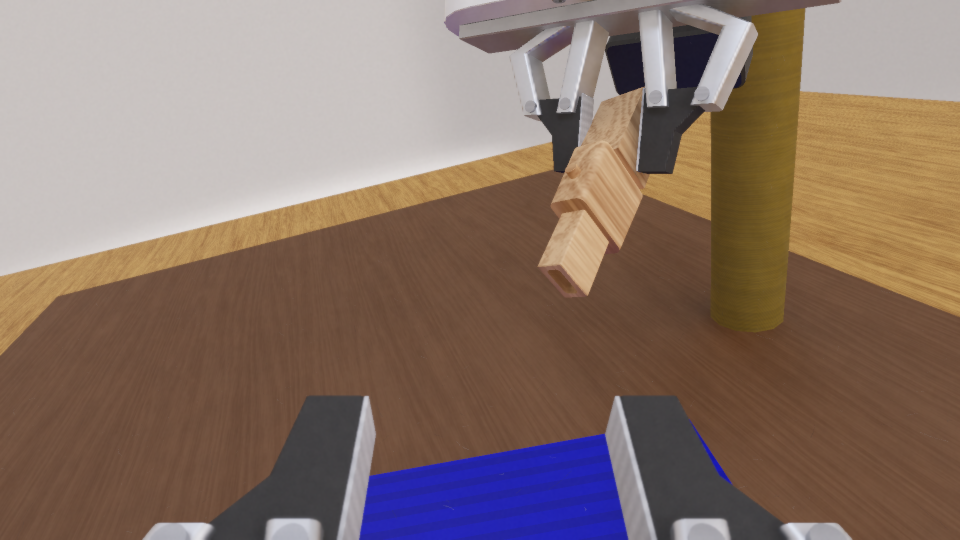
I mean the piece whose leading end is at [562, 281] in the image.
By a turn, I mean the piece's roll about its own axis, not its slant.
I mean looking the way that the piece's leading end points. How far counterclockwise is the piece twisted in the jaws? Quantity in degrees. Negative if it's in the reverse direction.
-16
